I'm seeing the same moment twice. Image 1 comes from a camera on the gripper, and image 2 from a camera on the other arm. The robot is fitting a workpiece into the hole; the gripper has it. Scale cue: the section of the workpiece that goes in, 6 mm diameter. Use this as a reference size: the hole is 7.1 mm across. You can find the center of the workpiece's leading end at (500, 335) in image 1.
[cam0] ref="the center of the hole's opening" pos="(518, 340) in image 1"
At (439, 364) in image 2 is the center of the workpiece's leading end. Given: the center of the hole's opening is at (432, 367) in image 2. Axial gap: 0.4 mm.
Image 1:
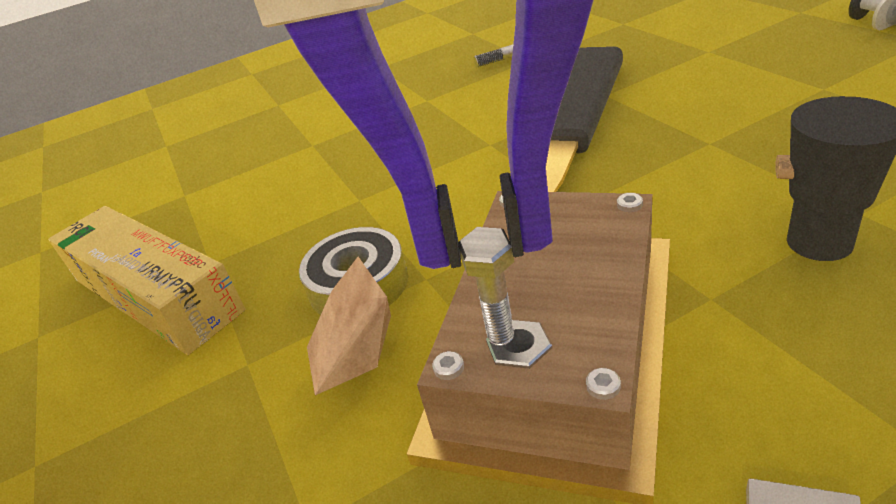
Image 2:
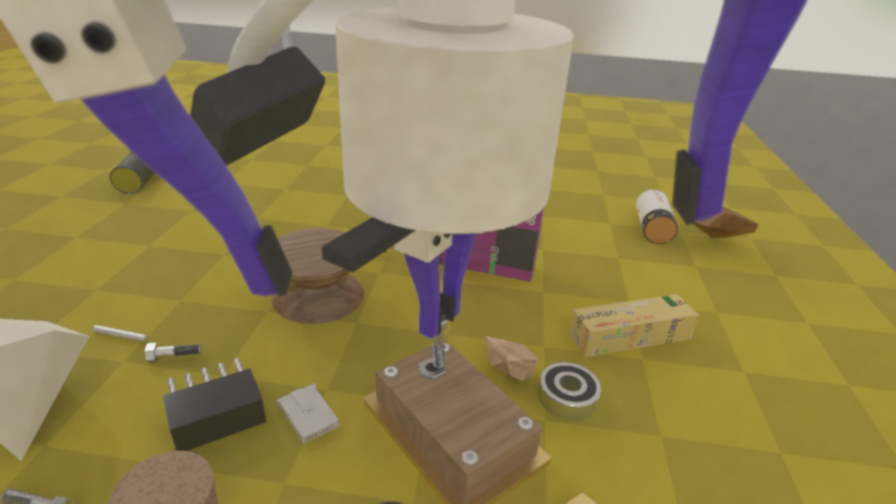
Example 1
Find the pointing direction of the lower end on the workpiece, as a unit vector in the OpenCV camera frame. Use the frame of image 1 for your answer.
[0.17, 0.72, 0.68]
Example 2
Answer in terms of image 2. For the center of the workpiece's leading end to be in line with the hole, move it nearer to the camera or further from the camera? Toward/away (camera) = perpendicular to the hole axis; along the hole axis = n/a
nearer
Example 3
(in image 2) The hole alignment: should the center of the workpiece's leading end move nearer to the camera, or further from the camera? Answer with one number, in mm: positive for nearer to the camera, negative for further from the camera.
1.9
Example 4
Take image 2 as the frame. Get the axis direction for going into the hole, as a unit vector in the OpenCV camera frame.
[-0.05, 0.85, 0.52]
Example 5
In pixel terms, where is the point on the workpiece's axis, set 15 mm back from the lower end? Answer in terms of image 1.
(492, 288)
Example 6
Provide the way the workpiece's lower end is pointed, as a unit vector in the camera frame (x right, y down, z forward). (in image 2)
[0.03, 0.88, 0.47]
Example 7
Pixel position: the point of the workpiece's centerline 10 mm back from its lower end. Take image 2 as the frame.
(438, 348)
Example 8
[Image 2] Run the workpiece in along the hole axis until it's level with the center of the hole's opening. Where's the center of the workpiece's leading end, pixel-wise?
(439, 364)
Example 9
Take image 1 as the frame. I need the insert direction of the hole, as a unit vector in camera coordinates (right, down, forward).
[0.17, 0.78, 0.61]
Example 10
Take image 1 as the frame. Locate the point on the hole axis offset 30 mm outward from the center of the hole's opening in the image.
(501, 230)
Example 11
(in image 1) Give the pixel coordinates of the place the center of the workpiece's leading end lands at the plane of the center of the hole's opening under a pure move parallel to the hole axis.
(500, 336)
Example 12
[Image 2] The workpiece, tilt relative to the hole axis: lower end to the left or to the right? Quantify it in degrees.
4° right
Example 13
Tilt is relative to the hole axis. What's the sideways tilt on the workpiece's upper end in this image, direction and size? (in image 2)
Left, 4°
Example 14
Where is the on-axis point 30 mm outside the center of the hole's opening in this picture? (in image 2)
(434, 320)
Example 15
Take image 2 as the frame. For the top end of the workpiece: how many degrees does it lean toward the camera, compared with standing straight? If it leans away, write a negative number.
-3°
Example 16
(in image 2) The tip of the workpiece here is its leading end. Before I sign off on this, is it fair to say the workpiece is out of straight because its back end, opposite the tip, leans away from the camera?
Yes
